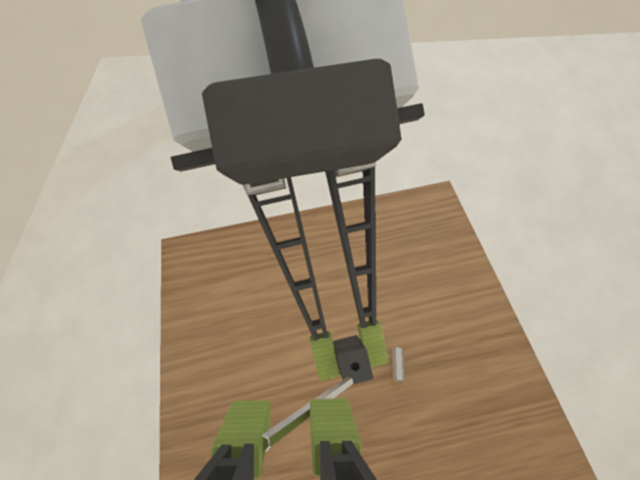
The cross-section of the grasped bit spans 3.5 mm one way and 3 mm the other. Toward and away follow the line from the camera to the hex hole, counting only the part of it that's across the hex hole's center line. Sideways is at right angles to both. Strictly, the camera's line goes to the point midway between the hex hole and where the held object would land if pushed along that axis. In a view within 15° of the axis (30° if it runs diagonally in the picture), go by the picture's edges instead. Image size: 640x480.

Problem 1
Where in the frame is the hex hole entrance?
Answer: [355, 367]

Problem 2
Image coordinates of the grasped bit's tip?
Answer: [349, 381]

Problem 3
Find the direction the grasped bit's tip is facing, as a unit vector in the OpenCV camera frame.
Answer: [0.43, 0.13, 0.89]

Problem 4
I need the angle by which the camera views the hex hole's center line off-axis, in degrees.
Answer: 21°

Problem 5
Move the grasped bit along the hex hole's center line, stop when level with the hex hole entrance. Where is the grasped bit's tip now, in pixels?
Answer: [341, 359]

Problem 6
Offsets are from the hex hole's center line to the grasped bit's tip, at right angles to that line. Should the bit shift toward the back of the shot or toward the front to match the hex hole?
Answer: Toward the back

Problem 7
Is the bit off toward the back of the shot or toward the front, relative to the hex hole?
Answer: Toward the front

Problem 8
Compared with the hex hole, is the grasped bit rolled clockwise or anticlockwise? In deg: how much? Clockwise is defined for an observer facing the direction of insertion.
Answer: Hard to tell from this view: somewhere between 20° clockwise and 10° anticlockwise. A closer look or another angle would help.

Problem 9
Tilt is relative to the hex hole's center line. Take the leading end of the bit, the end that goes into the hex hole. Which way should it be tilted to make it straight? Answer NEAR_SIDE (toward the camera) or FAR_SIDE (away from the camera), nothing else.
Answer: NEAR_SIDE

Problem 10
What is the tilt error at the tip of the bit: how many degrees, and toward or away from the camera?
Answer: 18° away from the camera

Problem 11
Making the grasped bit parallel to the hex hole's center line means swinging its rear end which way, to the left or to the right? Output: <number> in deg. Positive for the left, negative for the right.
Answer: -24

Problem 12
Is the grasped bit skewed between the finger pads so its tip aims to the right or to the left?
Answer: right
